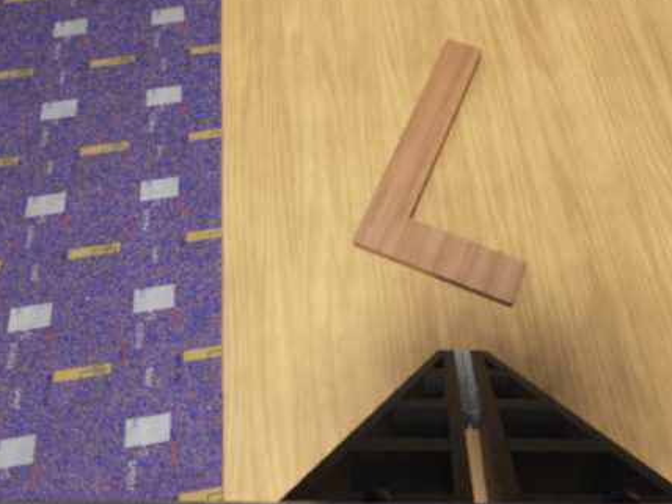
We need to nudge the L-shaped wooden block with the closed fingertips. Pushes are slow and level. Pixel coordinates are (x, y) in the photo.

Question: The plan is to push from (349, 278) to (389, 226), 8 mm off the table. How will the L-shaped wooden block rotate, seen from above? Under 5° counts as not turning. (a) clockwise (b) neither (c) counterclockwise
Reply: b
